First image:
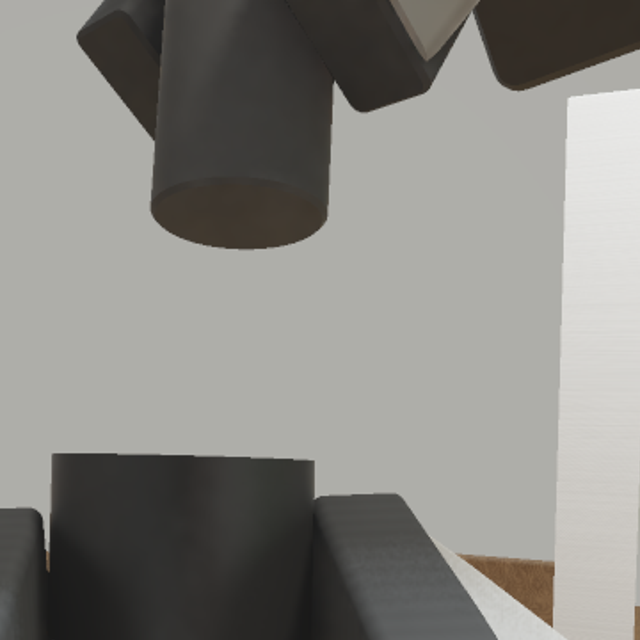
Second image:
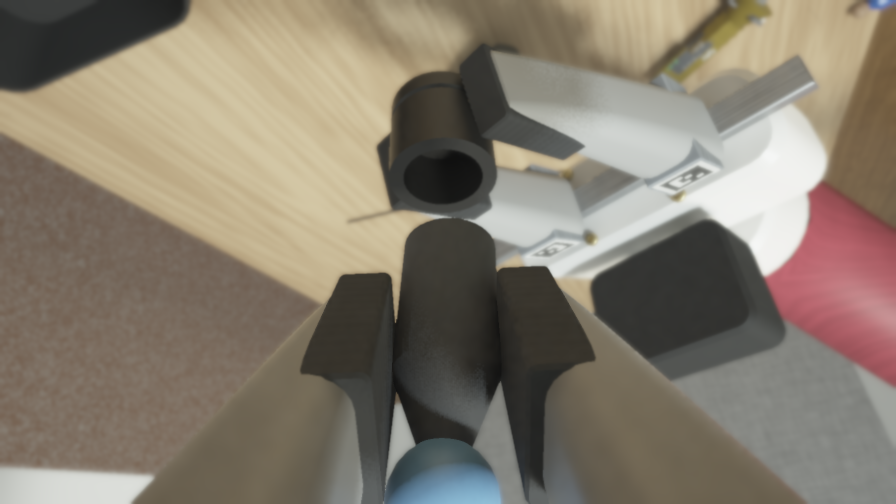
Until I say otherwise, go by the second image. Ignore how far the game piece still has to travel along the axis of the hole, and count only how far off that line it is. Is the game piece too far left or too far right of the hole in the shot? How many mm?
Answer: Right, 0.7 mm
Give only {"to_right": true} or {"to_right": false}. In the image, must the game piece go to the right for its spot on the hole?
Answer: {"to_right": false}
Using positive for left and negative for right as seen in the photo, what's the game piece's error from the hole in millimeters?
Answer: -0.7 mm
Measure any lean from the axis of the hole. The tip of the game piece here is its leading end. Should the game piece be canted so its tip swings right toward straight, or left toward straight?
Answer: Left
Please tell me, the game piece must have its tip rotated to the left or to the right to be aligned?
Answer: To the left.
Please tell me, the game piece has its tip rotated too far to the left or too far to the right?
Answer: Too far to the right.
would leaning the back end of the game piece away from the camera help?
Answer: yes
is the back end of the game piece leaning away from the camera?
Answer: no
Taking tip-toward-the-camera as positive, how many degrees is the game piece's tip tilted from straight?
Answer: -6 degrees
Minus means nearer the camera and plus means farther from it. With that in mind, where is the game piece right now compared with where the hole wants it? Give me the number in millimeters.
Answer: -5.8 mm
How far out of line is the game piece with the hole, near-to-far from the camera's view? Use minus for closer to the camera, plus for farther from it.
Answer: -5.8 mm
